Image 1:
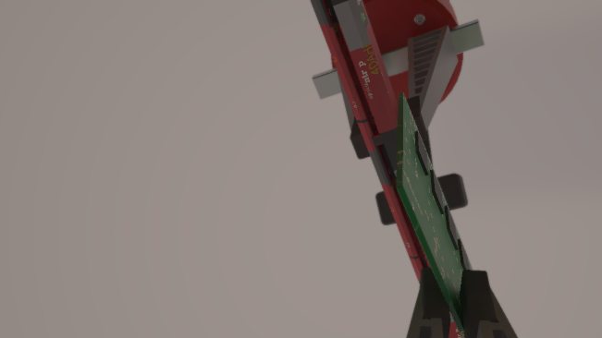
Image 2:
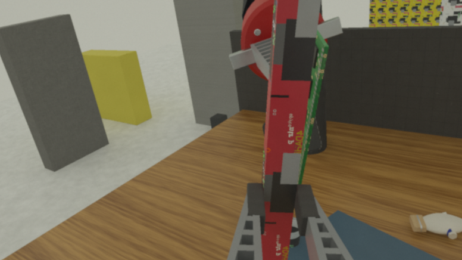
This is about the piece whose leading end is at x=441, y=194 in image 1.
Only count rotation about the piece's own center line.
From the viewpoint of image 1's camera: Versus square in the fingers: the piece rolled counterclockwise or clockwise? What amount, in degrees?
Counterclockwise, 23.7 degrees
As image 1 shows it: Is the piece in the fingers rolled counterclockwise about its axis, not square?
Yes
